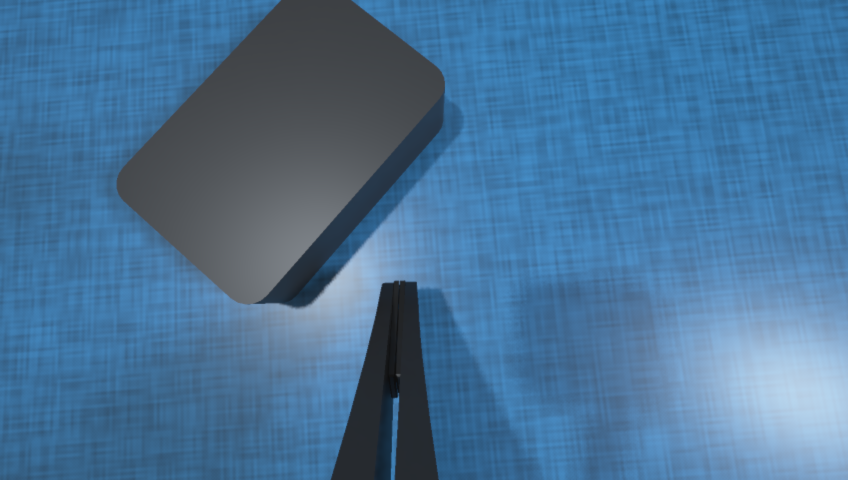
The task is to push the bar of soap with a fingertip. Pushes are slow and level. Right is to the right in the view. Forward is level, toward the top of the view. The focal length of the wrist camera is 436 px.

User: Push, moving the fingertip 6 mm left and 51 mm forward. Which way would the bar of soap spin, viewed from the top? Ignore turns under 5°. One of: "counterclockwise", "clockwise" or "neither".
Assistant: counterclockwise

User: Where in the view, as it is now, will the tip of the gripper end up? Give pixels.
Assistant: (384, 129)

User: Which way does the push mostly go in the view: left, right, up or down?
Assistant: up
